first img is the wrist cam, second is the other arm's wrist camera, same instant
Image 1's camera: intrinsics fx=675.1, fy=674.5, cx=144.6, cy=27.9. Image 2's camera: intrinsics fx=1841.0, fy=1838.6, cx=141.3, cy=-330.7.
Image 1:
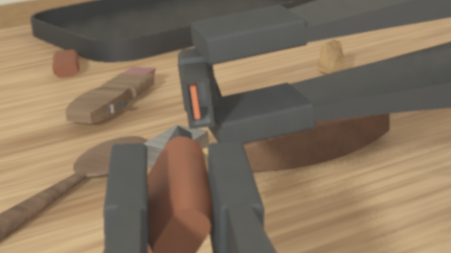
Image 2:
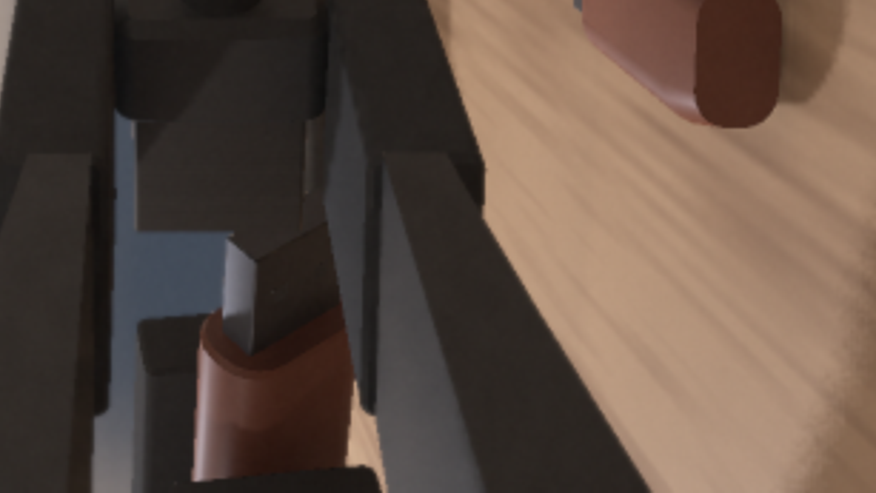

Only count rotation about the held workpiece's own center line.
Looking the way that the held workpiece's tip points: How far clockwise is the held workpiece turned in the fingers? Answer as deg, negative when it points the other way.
30
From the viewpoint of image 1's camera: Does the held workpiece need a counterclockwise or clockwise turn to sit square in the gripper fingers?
Counterclockwise
